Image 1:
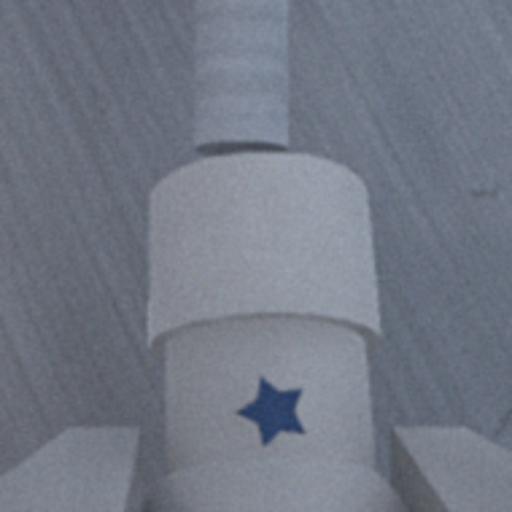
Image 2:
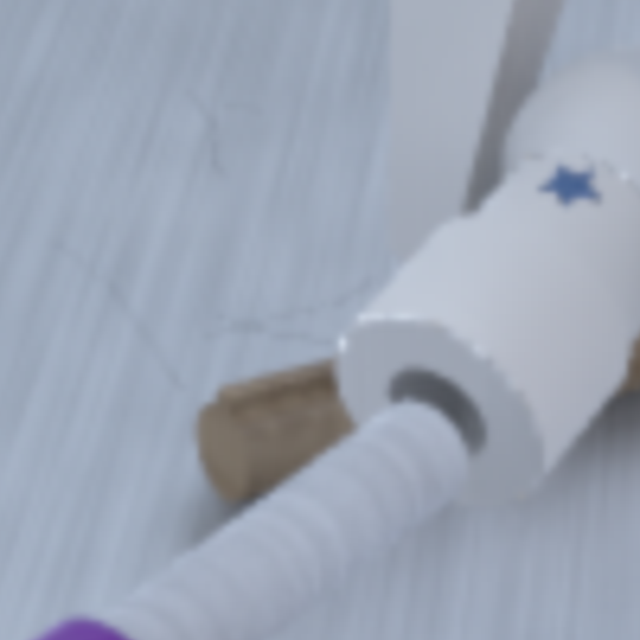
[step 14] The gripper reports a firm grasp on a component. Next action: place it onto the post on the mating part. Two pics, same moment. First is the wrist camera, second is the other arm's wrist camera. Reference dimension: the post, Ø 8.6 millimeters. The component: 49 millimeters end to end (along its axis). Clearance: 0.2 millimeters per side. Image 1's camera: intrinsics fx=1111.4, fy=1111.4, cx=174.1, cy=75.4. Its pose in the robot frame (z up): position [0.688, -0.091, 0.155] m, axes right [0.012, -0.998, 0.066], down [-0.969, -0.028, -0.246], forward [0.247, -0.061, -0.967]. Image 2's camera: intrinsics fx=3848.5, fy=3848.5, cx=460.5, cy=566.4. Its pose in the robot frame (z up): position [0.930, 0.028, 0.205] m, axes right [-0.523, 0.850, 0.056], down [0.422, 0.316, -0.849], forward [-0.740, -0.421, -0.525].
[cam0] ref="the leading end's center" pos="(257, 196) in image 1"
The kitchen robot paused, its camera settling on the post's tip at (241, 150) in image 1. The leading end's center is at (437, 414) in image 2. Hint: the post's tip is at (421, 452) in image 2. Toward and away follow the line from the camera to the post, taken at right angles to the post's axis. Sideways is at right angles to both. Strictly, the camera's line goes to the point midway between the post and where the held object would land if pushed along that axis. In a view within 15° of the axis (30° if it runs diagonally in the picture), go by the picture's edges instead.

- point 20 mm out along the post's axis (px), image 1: (241, 377)
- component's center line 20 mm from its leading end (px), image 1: (268, 426)
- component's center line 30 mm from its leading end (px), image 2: (625, 195)
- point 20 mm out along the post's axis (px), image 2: (551, 353)
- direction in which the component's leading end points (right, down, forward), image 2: [-0.52, 0.63, -0.58]
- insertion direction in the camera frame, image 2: [-0.52, 0.42, -0.74]
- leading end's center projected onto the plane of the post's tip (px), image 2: (407, 436)
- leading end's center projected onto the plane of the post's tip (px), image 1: (257, 148)
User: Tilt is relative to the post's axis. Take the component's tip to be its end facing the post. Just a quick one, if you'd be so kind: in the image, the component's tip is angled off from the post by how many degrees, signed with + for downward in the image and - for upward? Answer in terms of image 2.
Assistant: +10°
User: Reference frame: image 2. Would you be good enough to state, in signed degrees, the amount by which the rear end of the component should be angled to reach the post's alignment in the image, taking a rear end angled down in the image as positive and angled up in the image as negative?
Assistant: +10°
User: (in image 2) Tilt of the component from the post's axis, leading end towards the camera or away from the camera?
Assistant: away
